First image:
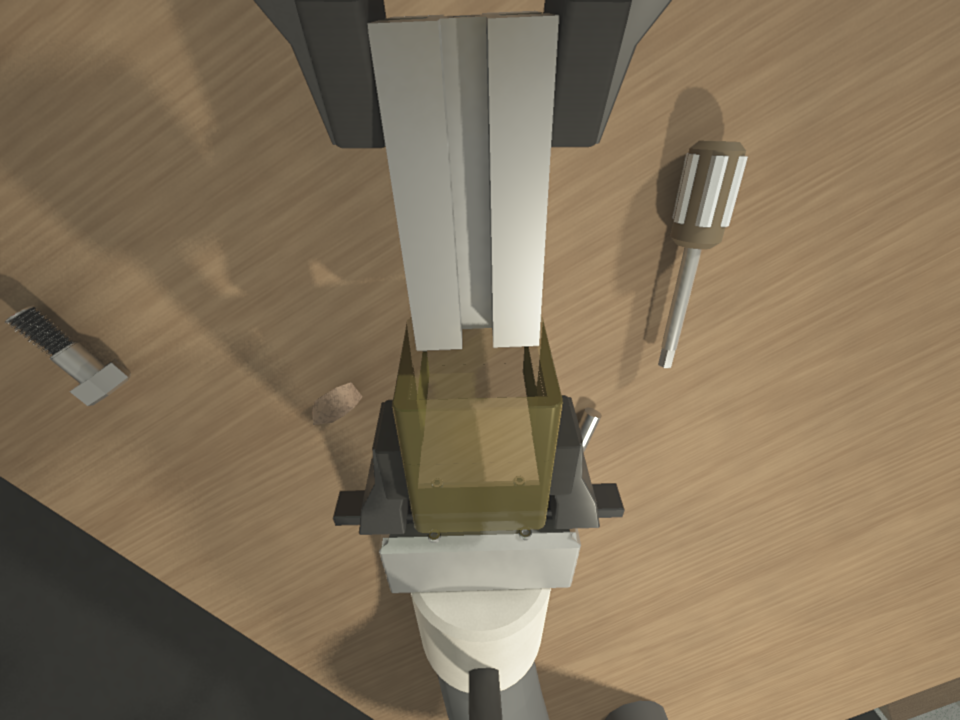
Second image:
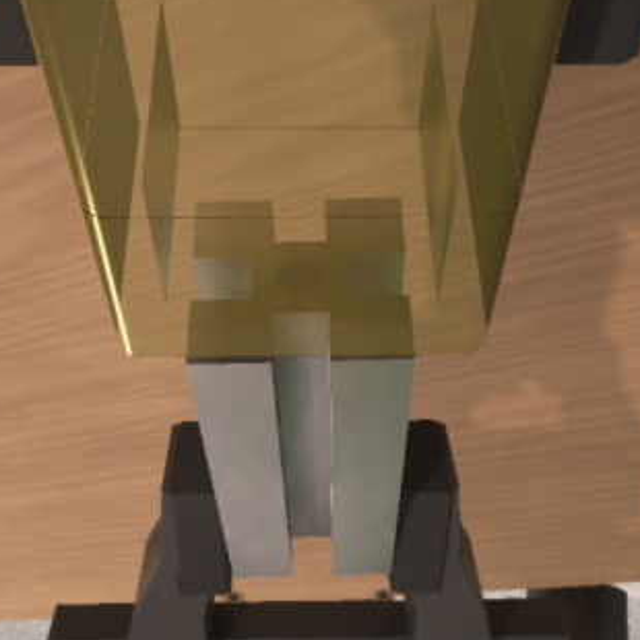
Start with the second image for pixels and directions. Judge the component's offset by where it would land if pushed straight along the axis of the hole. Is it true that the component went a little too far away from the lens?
Yes
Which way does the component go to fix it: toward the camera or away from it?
Toward the camera, 2 mm.
